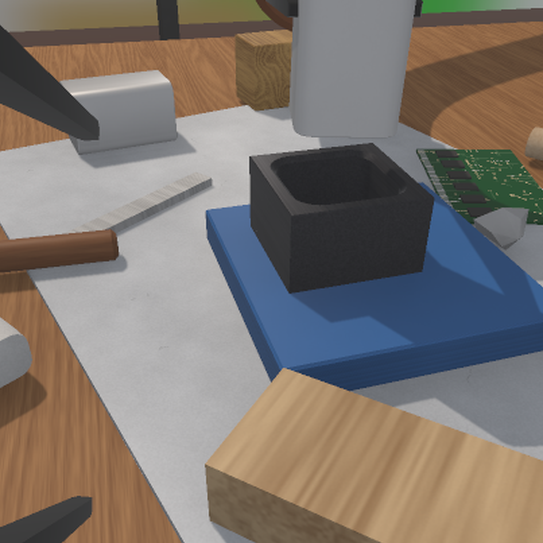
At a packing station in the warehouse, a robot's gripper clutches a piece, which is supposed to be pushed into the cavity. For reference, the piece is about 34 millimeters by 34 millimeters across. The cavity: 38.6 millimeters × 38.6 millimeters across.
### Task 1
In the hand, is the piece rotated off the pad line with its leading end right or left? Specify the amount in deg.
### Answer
1° left

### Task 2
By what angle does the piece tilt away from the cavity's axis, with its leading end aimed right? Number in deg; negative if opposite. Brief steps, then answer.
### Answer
Leading end at (340, 119)
30 mm back along its center line: (349, 25)
If it were straight, that would be at (347, 25)
The difference has a component of 2.2 px right
At about 3.19 px/mm, that's 2.2 / 3.19 = 0.7 mm
Its tail end leans asin(0.7 / 30) = 1° that way, so its leading end points left
=> -1

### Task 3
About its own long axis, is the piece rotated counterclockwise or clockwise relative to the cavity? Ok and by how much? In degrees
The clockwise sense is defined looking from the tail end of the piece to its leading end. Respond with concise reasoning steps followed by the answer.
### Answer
Across its leading end, its midline runs from (291, 118) to (389, 120)
Matched to the cavity, that would run from (293, 123) to (386, 116)
So it's rolled about 14° clockwise
=> 14° clockwise

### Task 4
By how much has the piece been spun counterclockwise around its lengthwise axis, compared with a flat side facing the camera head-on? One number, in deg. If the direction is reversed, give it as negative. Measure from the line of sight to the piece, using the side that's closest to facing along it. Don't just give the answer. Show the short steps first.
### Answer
Across its leading end, its midline runs from (291, 118) to (389, 120)
Square to the camera, that would run from (291, 116) to (390, 123)
So it's rolled about 9° counterclockwise
=> +9

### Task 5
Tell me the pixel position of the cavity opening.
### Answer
(336, 175)

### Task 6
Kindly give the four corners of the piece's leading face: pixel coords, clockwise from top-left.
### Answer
(288, 102), (381, 104), (400, 138), (294, 137)

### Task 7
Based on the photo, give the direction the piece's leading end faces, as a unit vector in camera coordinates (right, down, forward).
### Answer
[-0.03, 0.81, 0.59]

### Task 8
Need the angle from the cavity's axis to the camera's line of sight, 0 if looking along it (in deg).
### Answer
66

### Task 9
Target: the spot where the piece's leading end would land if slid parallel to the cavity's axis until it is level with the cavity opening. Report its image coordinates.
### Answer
(336, 175)

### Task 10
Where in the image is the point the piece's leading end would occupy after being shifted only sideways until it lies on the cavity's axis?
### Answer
(340, 119)
